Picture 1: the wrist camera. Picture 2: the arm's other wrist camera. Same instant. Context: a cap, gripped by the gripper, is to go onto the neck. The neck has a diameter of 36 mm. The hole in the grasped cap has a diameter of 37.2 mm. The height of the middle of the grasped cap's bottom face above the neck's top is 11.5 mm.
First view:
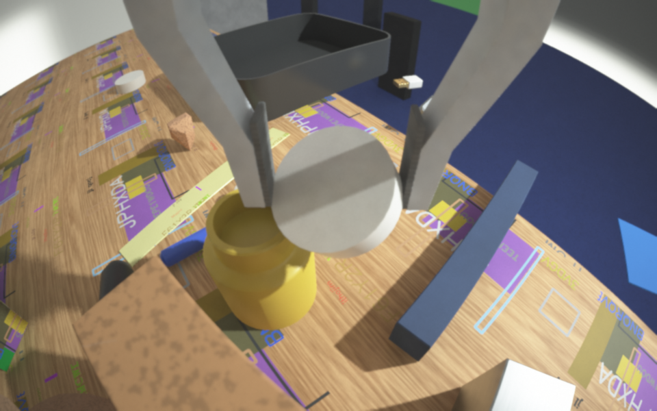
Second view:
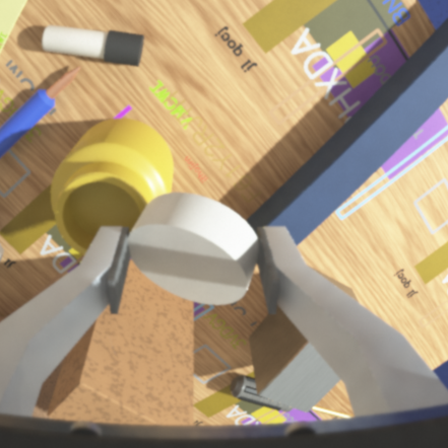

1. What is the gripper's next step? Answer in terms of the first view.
Swing the cap's tail end 26° right and 22° farther from the camera, pivoting on its leading end. Shift the cap 35.3 mm left and 7.7 mm farther from the camera. Then guide it straight on.
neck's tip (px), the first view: [249, 216]
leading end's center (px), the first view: [343, 198]
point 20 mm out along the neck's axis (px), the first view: [238, 178]
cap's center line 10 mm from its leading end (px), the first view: [333, 189]
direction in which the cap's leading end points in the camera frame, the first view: [0.36, 0.28, 0.89]
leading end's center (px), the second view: [200, 235]
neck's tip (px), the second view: [101, 219]
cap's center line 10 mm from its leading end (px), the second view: [189, 258]
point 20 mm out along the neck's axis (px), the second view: [90, 245]
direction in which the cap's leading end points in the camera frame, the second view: [0.37, -0.69, 0.62]
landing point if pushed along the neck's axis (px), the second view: [200, 221]
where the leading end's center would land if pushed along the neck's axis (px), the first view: [342, 220]
